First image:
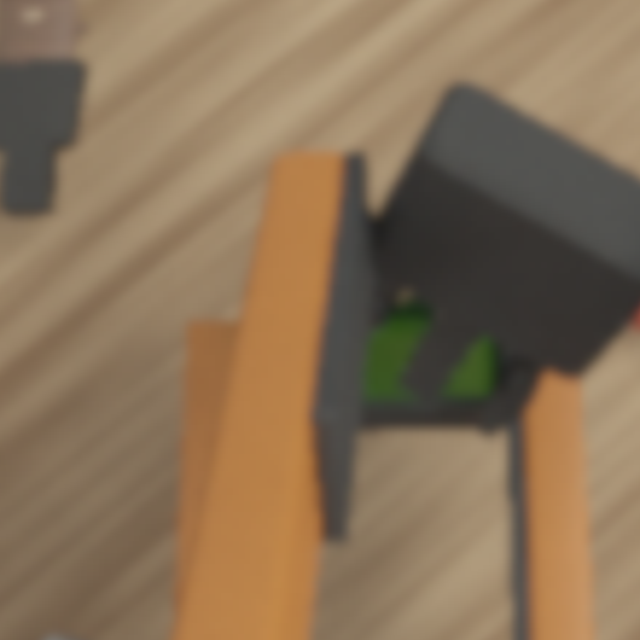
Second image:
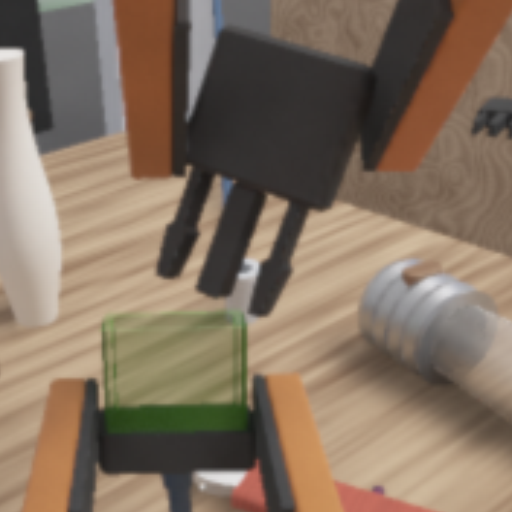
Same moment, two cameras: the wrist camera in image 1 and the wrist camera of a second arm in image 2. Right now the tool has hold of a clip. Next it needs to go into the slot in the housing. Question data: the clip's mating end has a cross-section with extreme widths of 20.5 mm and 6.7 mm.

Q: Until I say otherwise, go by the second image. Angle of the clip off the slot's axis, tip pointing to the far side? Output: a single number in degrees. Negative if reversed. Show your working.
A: If it were straight, the clip would be seen about 75° from end-on
It's seen about 81° from end-on
Its back end leans 81 - 75 = 6° to the far side, so its tip points to the near side
Final answer: -6

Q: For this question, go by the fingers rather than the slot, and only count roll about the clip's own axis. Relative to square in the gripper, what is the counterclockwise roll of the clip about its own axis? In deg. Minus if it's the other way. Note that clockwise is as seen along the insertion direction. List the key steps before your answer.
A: Across its tip, its midline runs from (161,274) to (264,316)
Square in the fingers, that would run from (157,276) to (266,313)
So it's rolled about 24° clockwise
Final answer: -24

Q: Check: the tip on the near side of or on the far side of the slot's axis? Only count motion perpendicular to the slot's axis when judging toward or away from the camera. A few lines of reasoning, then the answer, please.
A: The second image: tip at (212,295), slot at (173,320)
The first image: tip at (424,371), slot at (373,288)
Let g be the gap along the axis, d the offset away from the second image's camera, and s the offset to the right in the second image
s ≈ 6.5 mm
In the second image it looks 3.9 mm out along the axis: 0.96 g + 0.29 d - 0.01 s = 3.9
In the first image it looks -9.2 mm out along the axis: 0.42 g + 0.89 d - 0.2 s = -9.2
Solving: g = 7.9 mm, d = -12.6 mm
Final answer: near side

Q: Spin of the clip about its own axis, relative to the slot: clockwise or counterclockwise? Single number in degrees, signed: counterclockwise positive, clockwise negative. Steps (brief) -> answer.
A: Across its tip, its midline runs from (161,274) to (264,316)
Matched to the slot, that would run from (157,276) to (266,313)
So it's rolled about 25° clockwise
Final answer: -25

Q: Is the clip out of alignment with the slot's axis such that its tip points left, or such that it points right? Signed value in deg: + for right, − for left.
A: -20

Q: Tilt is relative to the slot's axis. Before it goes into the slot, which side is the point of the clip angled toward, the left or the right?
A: It's angled toward the left.

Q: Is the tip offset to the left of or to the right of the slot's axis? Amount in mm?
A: right, 6.5 mm

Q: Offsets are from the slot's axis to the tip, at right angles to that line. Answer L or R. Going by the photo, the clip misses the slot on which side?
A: R

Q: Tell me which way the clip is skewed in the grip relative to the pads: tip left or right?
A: left

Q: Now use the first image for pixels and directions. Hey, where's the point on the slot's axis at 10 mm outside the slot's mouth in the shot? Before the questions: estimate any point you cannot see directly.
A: (365,249)

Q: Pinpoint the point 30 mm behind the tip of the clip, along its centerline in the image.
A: (526,227)

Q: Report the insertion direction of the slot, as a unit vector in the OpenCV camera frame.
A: [0.03, 0.50, 0.87]

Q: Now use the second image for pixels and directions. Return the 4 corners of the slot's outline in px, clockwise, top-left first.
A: (113,315), (233,312), (237,325), (111,328)

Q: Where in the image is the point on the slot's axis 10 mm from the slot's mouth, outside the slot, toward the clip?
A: (172,265)

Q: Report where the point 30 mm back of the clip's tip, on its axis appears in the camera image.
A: (279,109)

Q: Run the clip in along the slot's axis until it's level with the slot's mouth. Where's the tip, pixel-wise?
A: (212,342)

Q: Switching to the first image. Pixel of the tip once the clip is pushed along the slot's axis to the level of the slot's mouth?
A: (429,399)

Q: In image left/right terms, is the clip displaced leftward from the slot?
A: No

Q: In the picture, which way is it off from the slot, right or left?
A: right
